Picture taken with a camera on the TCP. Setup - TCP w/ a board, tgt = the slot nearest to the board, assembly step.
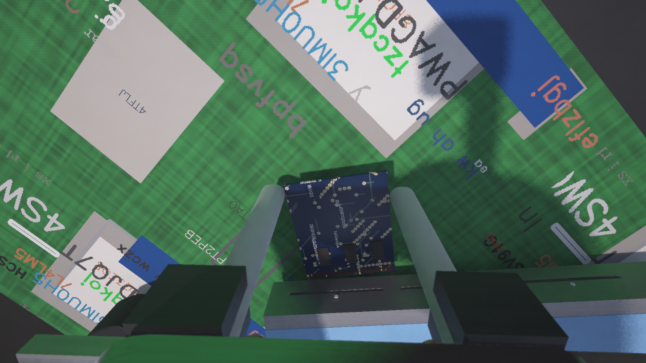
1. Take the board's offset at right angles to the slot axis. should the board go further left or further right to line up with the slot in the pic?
further left
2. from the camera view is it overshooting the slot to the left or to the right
to the right
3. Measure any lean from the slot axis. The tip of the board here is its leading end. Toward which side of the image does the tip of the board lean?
Right
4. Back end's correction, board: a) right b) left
a
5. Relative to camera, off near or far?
Far
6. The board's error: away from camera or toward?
Away from the camera.
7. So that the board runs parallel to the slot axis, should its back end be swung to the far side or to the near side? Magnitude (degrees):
Far side, 11 deg
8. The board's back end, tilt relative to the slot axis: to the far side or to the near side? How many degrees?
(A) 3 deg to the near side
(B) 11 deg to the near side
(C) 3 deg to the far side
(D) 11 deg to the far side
B
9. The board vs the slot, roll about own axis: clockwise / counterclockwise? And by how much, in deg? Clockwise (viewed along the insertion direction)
0 deg
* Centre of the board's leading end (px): (351, 274)
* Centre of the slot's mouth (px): (336, 291)
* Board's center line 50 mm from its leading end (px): (337, 198)
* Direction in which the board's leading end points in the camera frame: [0.17, 0.85, 0.50]
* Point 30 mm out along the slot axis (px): (330, 240)
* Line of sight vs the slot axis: 52 deg
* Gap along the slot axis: 1.6 mm
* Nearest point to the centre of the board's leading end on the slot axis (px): (336, 289)
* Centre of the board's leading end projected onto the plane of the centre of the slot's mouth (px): (351, 276)
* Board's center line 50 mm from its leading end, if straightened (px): (343, 189)
